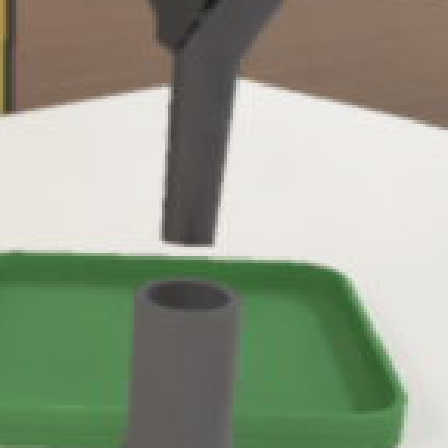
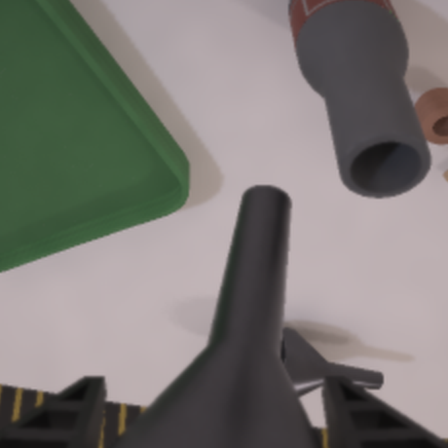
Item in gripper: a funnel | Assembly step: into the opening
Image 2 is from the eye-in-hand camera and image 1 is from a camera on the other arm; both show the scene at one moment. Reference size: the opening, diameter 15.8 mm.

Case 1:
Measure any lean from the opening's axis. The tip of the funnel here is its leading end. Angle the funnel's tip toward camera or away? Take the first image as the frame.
away

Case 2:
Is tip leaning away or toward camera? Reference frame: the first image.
toward

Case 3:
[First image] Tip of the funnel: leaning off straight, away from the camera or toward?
Toward

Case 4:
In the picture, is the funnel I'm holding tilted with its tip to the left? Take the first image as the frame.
Yes

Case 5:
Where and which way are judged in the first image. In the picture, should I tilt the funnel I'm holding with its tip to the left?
No

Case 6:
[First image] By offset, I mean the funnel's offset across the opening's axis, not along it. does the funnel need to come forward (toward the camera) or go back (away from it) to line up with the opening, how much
forward, 26.9 mm

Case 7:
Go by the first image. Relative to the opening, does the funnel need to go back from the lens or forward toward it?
Forward toward the lens, 26.9 mm.

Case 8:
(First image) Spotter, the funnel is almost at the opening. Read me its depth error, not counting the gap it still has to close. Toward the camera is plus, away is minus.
-26.9 mm
